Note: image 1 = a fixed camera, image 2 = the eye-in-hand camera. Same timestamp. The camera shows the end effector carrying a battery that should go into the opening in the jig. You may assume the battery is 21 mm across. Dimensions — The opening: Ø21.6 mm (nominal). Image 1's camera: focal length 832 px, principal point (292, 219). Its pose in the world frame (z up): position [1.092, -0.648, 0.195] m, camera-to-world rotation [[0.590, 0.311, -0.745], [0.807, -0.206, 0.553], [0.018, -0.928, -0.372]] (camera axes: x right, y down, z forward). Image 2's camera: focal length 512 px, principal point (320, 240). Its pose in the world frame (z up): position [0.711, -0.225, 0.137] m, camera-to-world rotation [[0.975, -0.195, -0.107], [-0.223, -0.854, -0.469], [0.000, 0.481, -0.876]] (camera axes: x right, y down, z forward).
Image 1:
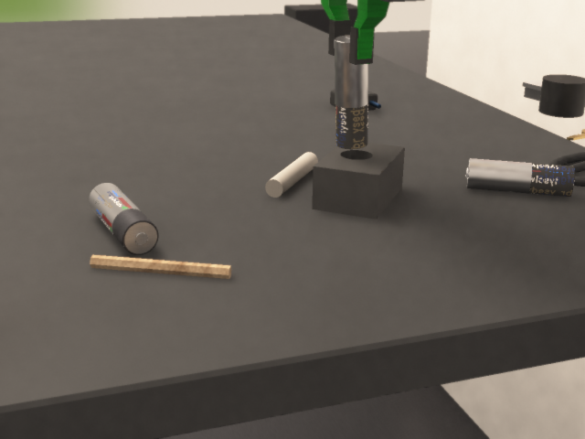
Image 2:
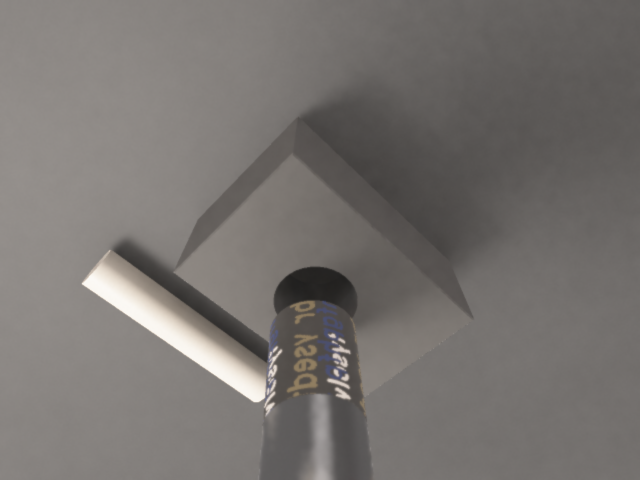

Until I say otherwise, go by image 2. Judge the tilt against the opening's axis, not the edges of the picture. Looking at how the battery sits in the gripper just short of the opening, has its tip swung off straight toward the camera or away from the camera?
Its tip has swung 4° toward the camera.
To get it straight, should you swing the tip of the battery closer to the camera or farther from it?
farther
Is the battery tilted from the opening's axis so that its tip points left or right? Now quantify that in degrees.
Left, 2 deg
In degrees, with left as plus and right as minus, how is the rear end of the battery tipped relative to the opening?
-2°
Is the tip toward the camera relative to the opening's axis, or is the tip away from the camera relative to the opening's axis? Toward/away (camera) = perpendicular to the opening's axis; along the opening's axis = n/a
Away
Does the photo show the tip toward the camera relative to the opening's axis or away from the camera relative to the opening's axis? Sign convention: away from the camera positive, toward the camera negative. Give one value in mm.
+3.6
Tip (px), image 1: (351, 144)
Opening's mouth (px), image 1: (356, 154)
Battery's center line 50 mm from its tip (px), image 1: (351, 69)
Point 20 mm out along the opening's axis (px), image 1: (357, 125)
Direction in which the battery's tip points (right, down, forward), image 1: [0.04, 0.91, 0.42]
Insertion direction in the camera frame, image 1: [-0.02, 0.93, 0.37]
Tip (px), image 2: (312, 332)
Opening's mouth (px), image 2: (315, 302)
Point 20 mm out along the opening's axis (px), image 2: (314, 355)
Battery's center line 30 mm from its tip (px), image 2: (315, 438)
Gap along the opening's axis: 7.5 mm
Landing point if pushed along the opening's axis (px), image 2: (313, 313)
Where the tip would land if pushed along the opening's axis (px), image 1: (351, 155)
